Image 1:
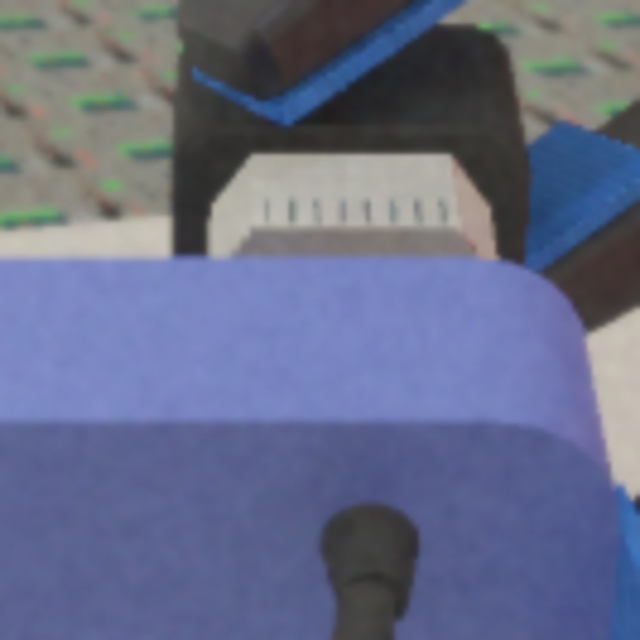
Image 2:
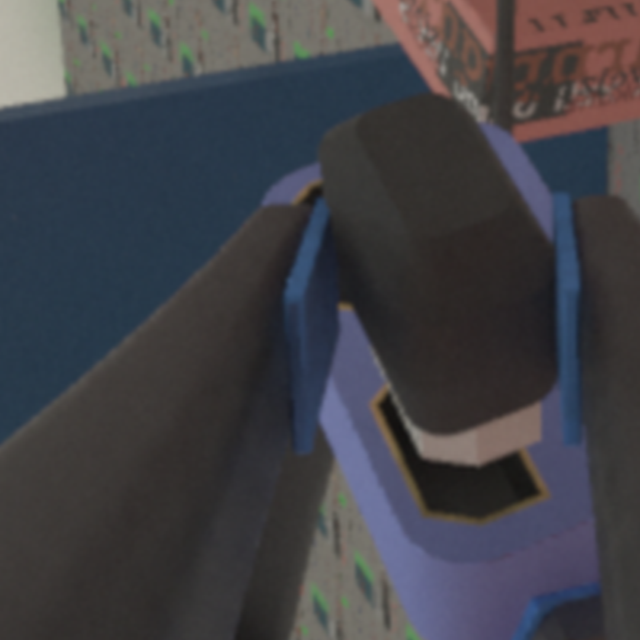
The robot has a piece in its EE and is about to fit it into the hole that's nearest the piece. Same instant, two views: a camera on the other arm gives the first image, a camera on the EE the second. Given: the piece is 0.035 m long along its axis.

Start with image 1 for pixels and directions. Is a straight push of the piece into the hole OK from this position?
Yes. It's lined up and straight, so guide it straight in.
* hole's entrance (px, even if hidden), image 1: [358, 371]
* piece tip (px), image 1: [354, 295]
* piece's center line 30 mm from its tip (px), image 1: [343, 107]
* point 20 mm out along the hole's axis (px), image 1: [349, 229]
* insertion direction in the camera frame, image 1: [0.00, 0.53, -0.85]
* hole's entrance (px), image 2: [451, 437]
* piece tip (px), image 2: [447, 383]
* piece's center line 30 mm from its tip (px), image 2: [434, 199]
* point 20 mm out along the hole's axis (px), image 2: [443, 328]
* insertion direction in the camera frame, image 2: [0.02, 0.72, 0.69]
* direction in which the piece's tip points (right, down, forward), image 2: [0.02, 0.72, 0.69]
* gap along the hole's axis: 10.2 mm
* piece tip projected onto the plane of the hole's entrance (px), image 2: [451, 437]
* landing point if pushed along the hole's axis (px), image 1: [359, 371]
